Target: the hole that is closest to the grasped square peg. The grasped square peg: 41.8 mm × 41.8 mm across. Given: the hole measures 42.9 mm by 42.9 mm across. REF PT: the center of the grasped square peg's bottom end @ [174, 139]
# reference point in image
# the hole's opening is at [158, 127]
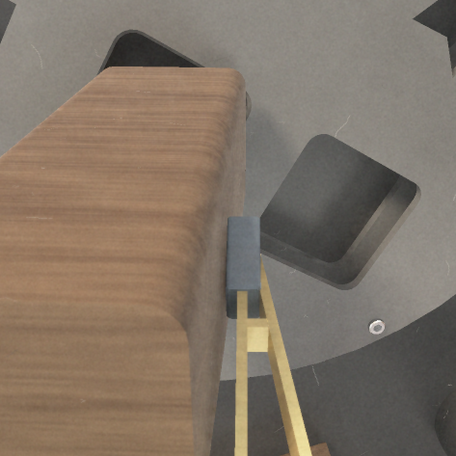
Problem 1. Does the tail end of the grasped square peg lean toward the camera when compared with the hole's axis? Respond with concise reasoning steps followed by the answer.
Tip at [174, 139]
50 mm back along its center line: [141, 207]
If it were straight, that would be at [184, 210]
The difference has a component of 5.3 px toward the camera
At about 4.05 px/mm, that's 5.3 / 4.05 = 1.3 mm
Its tail end leans asin(1.3 / 50) = 1° that way, so its tip points away from the camera
Final answer: Yes
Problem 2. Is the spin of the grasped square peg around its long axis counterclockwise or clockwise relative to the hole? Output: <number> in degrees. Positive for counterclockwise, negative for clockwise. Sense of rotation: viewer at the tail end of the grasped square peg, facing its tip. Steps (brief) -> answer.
Across its tip, its midline runs from [104, 138] to [245, 140]
Matched to the hole, that would run from [110, 102] to [235, 174]
So it's rolled about 31° counterclockwise
Final answer: 31
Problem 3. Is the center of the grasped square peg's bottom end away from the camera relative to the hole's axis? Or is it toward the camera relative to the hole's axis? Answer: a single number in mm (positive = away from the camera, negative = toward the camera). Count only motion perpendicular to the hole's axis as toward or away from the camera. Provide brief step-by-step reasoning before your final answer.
Tip at [174, 139], hole at [158, 127]
Gap along the axis ≈ 7.1 mm
Pushed straight in, it lands at [173, 132]
Its miss has a component of 6.1 px away from the camera
Scale that way ≈ 3.21 px/mm
Offset = 6.1 / 3.21 = 1.9 mm
Final answer: 1.9
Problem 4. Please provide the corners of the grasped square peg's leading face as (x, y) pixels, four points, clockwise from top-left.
[96, 66], [245, 68], [245, 206], [111, 203]
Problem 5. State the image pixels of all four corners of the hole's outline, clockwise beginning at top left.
[124, 25], [255, 99], [187, 214], [62, 155]
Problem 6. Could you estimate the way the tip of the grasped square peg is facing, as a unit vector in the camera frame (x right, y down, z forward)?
[0.05, -0.47, 0.88]
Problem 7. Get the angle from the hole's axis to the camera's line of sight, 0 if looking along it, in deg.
17°
